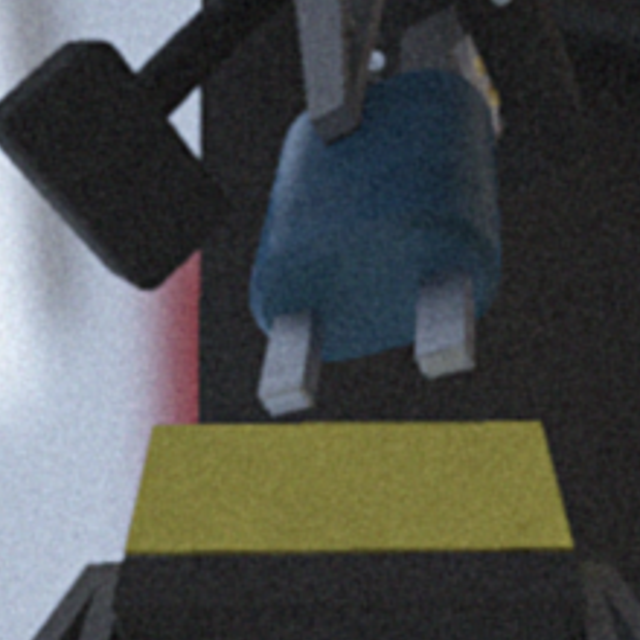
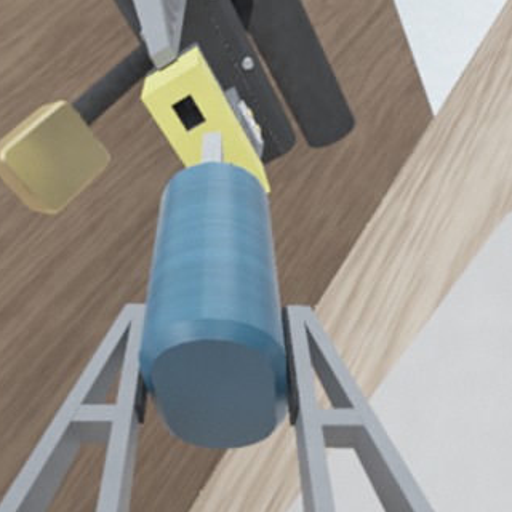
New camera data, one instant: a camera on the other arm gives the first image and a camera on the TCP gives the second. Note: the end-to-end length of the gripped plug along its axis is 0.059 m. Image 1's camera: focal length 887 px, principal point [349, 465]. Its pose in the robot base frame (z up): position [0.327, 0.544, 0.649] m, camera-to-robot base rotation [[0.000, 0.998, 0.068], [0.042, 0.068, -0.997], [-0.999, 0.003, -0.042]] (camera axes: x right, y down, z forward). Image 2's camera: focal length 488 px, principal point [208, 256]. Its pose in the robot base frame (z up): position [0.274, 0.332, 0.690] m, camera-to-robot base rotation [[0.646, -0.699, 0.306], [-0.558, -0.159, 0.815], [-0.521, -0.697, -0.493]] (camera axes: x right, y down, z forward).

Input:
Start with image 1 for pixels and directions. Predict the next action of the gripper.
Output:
Swing the gripped plug's tail end 6° to the left and 7° away from the viewer, pivoting on its tip. Turn it 23° anticlockwise, as seen from its tail end. Shift the gripped plug 2.2 mm to the left and 0.6 mm toward the viewer. Then guide it straight in.

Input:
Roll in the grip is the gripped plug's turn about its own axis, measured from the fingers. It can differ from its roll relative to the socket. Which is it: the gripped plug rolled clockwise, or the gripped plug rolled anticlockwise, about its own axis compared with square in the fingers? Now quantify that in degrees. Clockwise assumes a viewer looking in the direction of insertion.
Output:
Anticlockwise, 7°
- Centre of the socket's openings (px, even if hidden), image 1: [346, 480]
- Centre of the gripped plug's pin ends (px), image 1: [362, 384]
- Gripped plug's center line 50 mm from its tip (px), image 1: [384, 169]
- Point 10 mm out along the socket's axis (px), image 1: [346, 422]
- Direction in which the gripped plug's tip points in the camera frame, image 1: [-0.08, 0.76, -0.64]
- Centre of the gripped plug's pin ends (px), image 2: [219, 183]
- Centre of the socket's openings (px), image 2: [209, 147]
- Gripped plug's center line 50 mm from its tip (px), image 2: [217, 355]
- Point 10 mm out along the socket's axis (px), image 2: [211, 163]
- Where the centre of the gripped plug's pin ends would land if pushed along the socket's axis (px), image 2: [215, 153]
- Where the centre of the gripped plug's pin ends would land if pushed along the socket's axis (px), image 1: [366, 483]
